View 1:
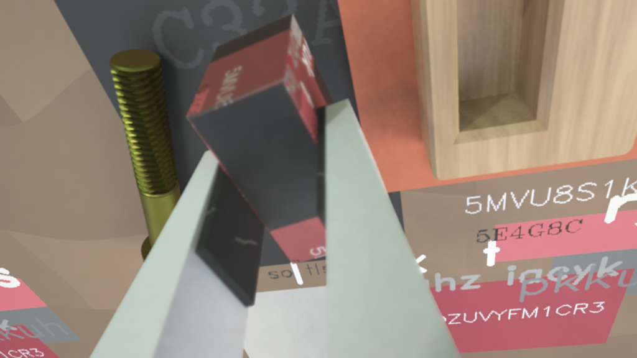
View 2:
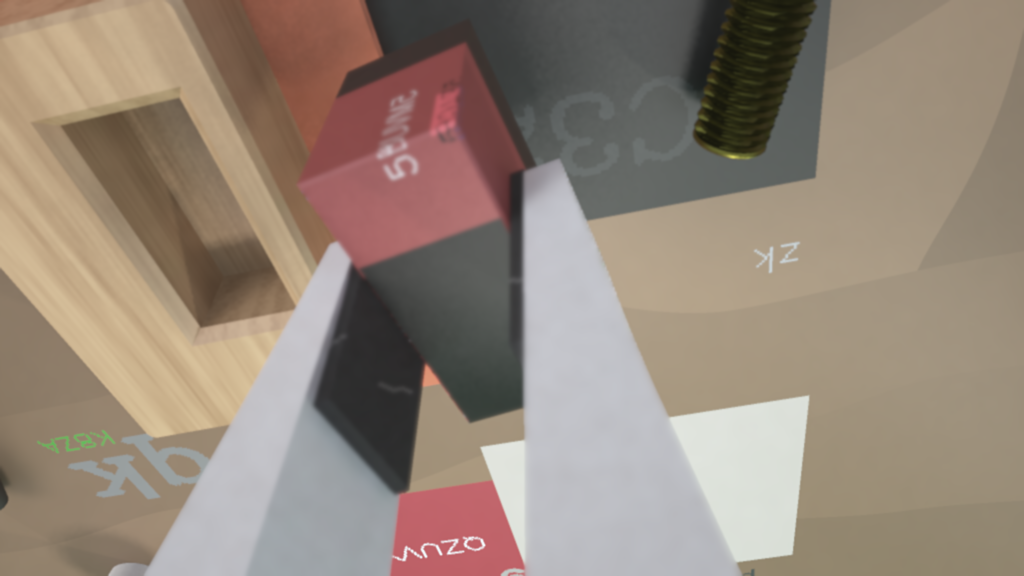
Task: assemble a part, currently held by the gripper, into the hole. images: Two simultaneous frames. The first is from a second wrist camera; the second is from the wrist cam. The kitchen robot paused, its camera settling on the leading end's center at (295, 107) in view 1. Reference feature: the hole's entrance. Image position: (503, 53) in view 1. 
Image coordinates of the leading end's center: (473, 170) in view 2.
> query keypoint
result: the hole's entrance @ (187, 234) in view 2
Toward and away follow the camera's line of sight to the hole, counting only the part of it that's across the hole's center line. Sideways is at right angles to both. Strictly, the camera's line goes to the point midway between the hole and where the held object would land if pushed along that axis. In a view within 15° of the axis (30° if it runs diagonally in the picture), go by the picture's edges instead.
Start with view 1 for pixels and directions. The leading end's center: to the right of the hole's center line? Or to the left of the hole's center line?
left

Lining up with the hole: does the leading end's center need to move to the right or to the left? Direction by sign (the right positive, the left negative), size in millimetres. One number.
44.7

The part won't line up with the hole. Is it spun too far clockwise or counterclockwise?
It's spun 11° too far counterclockwise.

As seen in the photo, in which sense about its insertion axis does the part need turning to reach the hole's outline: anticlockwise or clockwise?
clockwise

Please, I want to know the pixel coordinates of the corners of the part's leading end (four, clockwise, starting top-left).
(217, 45), (292, 12), (359, 158), (297, 179)

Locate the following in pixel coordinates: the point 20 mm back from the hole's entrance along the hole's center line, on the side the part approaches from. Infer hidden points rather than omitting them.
(538, 101)

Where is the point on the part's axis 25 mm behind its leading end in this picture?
(289, 179)

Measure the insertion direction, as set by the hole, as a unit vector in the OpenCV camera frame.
[0.04, -0.63, 0.78]

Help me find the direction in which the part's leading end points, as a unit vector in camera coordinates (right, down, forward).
[0.00, -0.63, 0.77]

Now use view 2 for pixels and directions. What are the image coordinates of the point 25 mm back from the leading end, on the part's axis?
(464, 286)

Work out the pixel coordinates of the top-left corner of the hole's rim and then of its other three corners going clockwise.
(53, 132), (174, 104), (295, 317), (197, 336)

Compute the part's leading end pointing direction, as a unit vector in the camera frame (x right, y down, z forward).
[0.00, -0.63, 0.77]

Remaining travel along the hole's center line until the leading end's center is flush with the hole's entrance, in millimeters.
3.0 mm

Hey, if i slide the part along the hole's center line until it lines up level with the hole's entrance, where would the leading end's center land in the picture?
(473, 159)

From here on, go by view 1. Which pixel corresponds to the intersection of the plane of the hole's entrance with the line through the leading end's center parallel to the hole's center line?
(296, 100)

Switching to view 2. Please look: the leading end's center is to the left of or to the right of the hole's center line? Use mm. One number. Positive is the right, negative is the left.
34.9

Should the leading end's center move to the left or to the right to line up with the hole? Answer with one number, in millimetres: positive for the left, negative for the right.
34.9
